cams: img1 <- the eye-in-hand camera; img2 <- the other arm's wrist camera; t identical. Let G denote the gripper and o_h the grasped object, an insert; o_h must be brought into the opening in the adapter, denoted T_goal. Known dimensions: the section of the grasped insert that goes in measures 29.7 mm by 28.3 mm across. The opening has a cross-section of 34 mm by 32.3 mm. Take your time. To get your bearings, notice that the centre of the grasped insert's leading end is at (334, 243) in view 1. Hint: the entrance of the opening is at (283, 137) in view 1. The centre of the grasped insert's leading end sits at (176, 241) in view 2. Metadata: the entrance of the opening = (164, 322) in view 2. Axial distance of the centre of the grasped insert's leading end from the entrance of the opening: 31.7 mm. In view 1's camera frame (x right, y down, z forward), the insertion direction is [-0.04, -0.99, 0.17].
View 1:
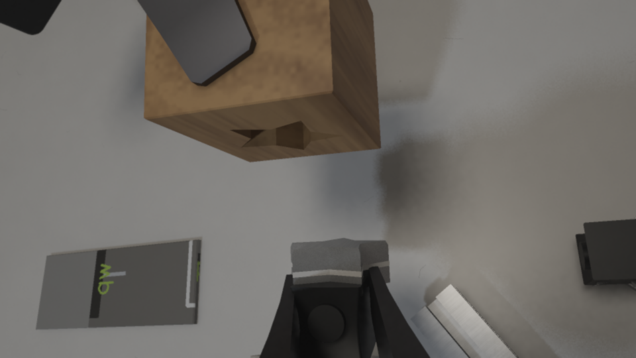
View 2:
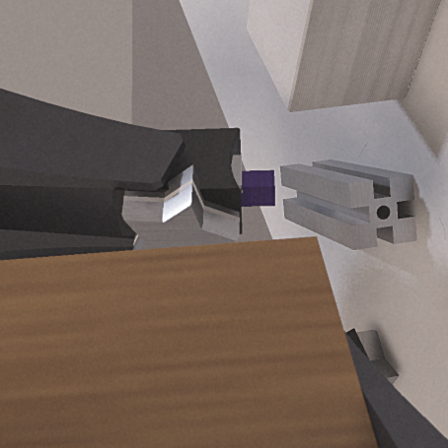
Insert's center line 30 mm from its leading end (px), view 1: (340, 348)
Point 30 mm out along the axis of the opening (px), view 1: (286, 239)
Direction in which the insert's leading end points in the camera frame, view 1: [-0.05, -1.00, 0.03]
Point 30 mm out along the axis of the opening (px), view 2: (155, 214)
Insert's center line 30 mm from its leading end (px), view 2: (182, 156)
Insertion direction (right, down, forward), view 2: [0.05, 0.72, -0.70]
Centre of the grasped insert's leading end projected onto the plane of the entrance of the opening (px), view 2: (188, 353)
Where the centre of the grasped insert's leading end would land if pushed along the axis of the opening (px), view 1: (330, 136)
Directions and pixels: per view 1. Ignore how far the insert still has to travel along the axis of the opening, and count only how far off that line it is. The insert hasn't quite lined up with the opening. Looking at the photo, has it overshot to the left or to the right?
It has overshot to the right.
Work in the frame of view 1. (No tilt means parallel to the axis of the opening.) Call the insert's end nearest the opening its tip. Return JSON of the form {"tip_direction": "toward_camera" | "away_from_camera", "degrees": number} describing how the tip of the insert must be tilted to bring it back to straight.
{"tip_direction": "away_from_camera", "degrees": 8}
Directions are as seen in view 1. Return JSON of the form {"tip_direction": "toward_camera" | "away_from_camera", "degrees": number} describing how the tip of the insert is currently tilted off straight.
{"tip_direction": "toward_camera", "degrees": 8}
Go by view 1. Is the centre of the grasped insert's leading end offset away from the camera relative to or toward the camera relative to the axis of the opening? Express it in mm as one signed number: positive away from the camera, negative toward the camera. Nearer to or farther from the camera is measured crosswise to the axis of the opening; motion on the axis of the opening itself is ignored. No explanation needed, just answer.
0.5
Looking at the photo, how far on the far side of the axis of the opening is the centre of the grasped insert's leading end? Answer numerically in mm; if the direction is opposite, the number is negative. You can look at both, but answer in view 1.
0.5
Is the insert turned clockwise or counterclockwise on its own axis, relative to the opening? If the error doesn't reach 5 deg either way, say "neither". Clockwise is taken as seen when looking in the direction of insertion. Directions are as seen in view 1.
neither
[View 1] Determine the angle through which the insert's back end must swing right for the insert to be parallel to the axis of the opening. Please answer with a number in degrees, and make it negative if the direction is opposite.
-1
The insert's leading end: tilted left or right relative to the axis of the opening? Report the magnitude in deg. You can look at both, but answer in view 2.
Left, 8 deg
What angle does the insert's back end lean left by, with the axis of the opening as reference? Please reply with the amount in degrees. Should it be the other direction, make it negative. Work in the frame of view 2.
-8
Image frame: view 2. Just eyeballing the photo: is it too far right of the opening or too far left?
It's too far right.
